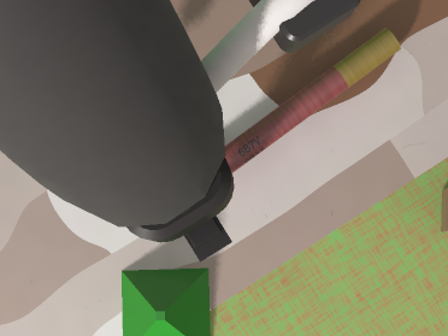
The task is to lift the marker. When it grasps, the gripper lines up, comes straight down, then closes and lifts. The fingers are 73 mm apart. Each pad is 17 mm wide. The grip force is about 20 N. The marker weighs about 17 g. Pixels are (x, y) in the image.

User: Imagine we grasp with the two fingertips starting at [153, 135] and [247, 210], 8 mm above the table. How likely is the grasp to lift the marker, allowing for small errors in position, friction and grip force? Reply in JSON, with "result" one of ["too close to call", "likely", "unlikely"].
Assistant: {"result": "too close to call"}
